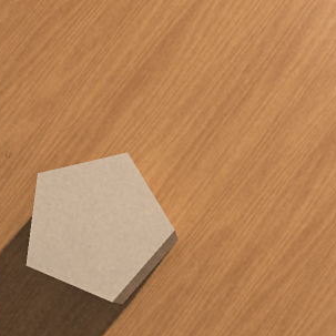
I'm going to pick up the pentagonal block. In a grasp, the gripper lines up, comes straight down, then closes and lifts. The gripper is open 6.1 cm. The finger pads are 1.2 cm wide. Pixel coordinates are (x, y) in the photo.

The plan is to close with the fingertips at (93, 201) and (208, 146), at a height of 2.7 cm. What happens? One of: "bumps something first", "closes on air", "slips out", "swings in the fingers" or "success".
bumps something first
